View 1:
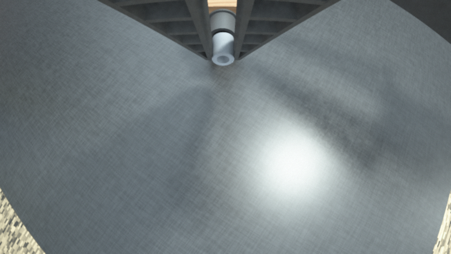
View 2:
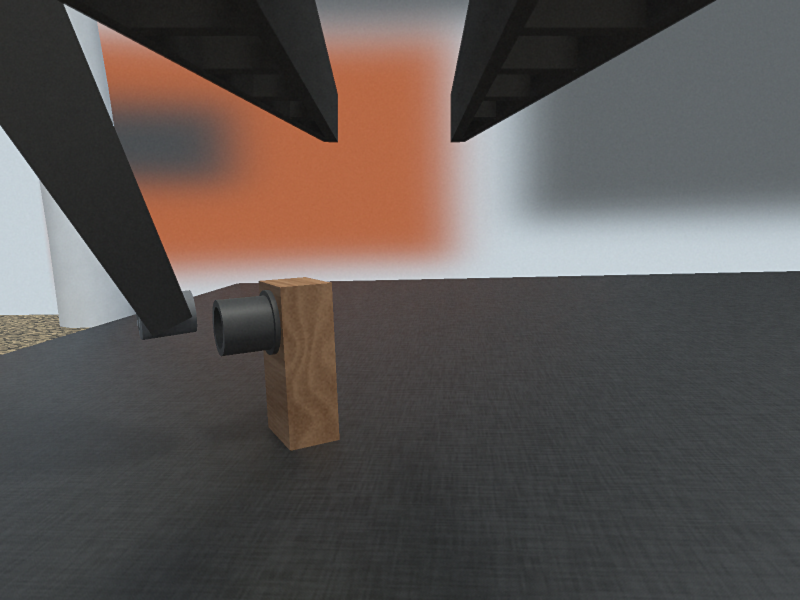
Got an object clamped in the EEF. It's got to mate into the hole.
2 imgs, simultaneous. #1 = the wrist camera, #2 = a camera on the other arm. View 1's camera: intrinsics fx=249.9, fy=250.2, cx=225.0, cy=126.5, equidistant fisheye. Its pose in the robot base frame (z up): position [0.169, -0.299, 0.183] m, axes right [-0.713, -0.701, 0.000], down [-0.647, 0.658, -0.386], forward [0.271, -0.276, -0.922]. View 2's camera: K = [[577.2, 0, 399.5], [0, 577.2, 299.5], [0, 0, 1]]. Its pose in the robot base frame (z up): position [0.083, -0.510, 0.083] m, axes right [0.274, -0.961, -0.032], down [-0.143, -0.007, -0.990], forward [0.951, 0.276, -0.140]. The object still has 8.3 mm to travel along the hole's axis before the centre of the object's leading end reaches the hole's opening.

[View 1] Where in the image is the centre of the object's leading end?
(223, 39)

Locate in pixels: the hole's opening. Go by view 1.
(222, 37)

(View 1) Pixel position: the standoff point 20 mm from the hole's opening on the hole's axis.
(222, 58)

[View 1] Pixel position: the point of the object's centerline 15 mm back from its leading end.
(223, 56)

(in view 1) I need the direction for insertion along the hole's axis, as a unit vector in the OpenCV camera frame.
[0.00, -0.92, 0.39]

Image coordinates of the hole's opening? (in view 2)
(218, 328)

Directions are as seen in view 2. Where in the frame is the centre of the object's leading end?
(192, 311)

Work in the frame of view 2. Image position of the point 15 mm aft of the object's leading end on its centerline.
(146, 317)

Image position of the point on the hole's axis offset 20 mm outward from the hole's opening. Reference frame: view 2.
(158, 334)

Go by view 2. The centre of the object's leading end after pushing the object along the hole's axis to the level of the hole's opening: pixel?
(217, 308)

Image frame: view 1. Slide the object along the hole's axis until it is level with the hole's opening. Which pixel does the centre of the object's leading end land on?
(223, 31)

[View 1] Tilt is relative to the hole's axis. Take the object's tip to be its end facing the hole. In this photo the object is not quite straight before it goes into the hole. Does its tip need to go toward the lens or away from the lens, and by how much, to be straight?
Away from the lens, 2°

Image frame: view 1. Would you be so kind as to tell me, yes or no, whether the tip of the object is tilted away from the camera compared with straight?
No

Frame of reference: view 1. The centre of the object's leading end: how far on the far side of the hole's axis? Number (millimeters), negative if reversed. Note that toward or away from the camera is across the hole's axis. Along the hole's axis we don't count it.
-7.2

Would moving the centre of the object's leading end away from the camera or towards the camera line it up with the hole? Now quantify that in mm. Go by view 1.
Away, 7.2 mm
